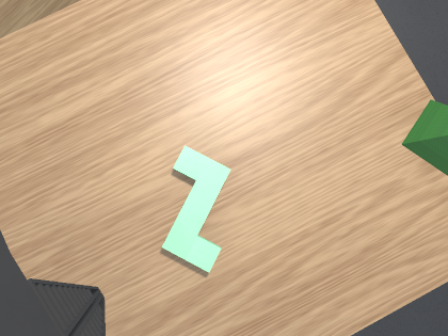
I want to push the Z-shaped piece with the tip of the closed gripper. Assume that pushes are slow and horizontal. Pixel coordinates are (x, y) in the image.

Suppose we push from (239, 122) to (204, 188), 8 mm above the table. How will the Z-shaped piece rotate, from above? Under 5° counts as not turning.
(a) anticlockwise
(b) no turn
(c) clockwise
b
